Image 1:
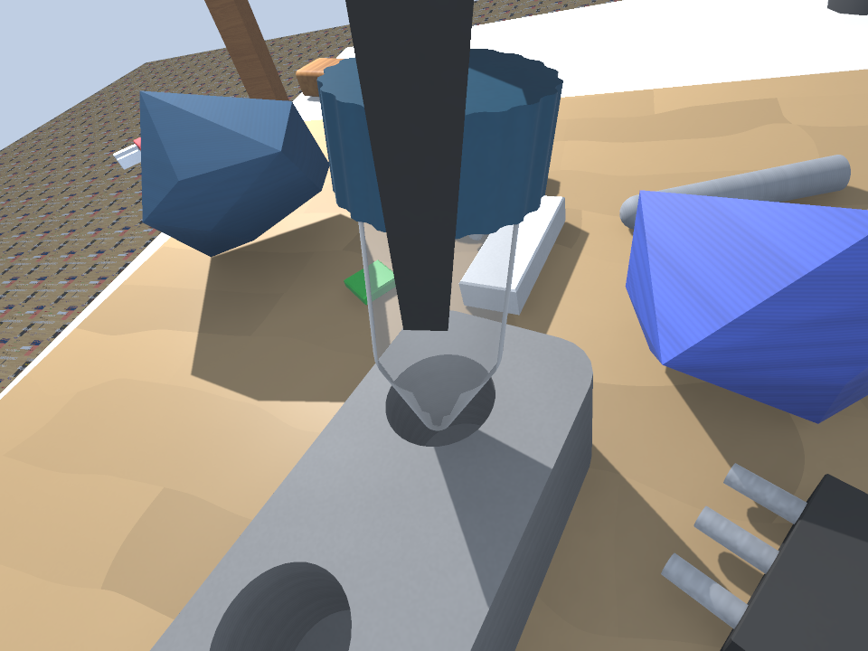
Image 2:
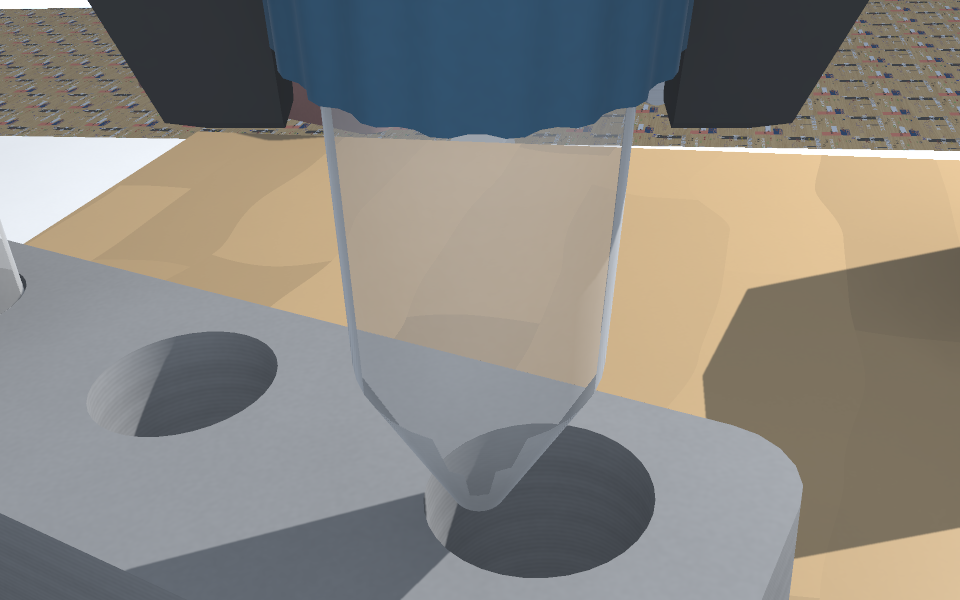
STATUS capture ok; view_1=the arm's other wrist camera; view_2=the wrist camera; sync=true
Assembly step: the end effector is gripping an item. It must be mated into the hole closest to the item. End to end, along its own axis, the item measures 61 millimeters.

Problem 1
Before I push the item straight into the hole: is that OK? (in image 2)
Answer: Not yet. Tilt the item's tail end 4° left and 12° away from the camera, pivoting on its bottom. Shift the item 5.8 mm right. Then guide it straight in.
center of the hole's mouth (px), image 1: x=439, y=397
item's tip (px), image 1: x=437, y=419
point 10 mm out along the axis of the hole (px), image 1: x=428, y=365
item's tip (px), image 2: x=478, y=488
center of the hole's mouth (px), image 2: x=538, y=492
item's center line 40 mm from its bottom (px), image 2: x=478, y=139
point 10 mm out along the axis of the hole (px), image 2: x=534, y=410
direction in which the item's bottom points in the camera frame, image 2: [0.00, 0.75, 0.66]
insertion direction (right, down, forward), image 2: [0.07, 0.87, 0.49]
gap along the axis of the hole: 0.7 mm
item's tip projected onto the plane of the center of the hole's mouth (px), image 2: x=479, y=494
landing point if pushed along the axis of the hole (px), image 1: x=438, y=421
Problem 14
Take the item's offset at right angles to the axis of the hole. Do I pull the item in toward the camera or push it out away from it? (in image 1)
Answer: Push it out away from the camera, 5.5 mm.
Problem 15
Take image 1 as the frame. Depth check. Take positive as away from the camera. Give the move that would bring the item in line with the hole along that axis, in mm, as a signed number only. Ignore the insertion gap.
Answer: +5.5
